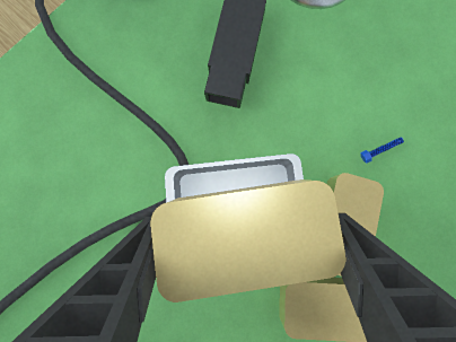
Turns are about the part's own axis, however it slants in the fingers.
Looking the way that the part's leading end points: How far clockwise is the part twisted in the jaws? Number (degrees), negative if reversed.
-7
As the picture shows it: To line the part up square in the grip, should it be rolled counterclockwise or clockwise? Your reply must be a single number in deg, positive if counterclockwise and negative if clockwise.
-7
